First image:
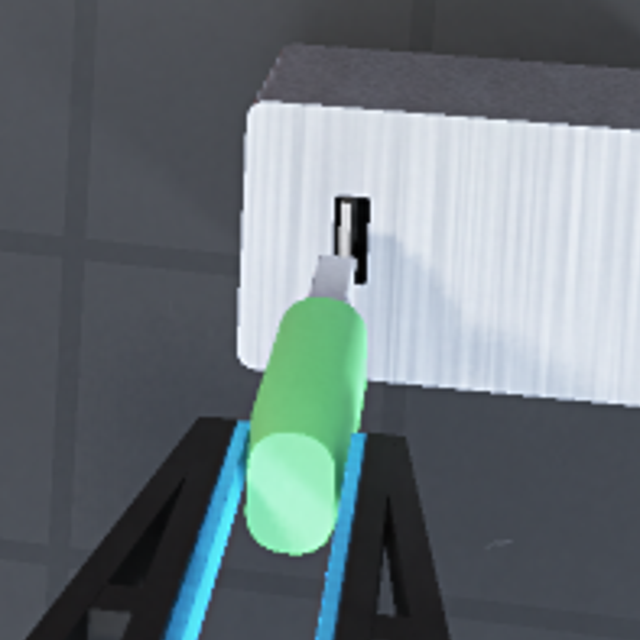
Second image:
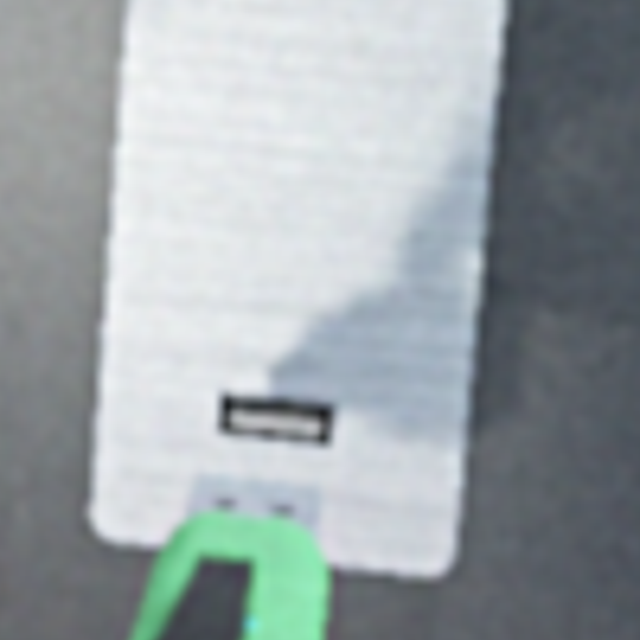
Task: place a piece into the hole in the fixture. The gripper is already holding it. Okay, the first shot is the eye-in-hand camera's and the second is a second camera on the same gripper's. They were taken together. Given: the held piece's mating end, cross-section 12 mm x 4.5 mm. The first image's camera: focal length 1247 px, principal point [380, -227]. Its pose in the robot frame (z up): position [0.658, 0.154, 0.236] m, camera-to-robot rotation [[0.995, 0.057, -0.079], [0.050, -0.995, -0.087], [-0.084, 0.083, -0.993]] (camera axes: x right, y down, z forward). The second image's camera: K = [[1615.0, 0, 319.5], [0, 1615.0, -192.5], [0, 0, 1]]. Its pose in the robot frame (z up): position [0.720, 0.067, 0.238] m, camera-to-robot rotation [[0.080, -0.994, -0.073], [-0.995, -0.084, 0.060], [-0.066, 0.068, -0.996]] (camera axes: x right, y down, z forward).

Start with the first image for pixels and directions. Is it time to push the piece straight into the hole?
Yes. It's lined up and straight, so guide it straight in.
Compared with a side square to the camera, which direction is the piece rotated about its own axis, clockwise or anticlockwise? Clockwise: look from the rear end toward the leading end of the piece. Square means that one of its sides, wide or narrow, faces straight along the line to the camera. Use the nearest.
anticlockwise
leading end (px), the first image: [334, 302]
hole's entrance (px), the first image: [350, 240]
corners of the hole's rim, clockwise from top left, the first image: [335, 194], [370, 197], [366, 285], [330, 282]
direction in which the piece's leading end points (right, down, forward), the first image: [0.08, -0.08, 0.99]
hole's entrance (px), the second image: [275, 419]
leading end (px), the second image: [258, 499]
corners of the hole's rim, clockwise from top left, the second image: [218, 390], [336, 403], [332, 448], [215, 435]
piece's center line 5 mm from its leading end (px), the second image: [252, 526]
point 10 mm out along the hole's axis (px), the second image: [266, 464]
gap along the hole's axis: 16.7 mm
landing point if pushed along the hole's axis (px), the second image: [275, 420]
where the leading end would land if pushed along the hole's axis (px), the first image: [349, 239]
